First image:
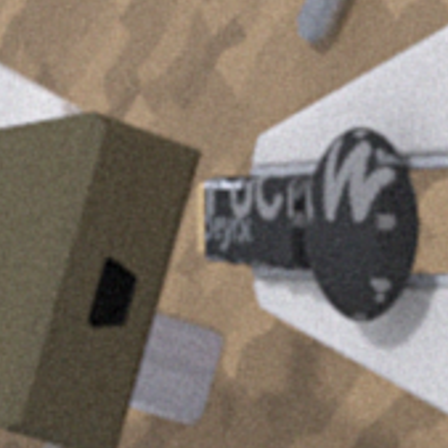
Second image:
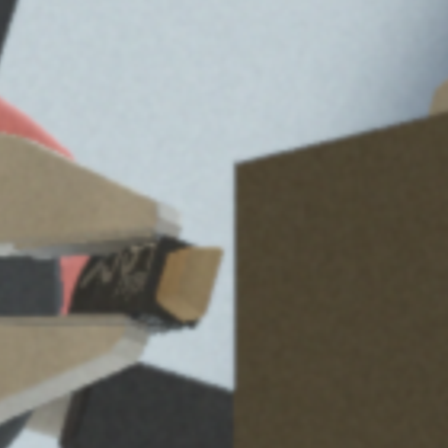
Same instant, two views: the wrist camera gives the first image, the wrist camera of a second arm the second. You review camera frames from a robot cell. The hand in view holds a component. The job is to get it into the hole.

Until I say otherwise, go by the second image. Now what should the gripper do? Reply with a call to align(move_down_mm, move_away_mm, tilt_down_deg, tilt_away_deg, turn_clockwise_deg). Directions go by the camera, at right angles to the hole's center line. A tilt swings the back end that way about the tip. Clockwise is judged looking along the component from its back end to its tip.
align(11.3, 2.0, -3, -5, 18)
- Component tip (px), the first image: (214, 218)
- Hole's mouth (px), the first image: (113, 296)
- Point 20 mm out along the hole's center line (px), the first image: (190, 305)
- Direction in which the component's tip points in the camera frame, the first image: [-0.18, 0.00, 0.98]
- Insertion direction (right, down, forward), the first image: [-0.27, 0.01, 0.96]
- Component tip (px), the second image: (199, 277)
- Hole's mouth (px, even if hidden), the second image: (286, 377)
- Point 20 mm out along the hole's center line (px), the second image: (199, 375)
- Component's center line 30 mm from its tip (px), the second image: (111, 299)
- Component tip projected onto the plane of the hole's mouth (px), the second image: (265, 269)
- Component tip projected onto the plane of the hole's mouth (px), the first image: (155, 218)
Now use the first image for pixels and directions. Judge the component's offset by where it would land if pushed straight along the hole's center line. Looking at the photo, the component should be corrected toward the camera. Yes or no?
Yes
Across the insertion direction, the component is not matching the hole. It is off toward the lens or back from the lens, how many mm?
Back from the lens, 5.2 mm.
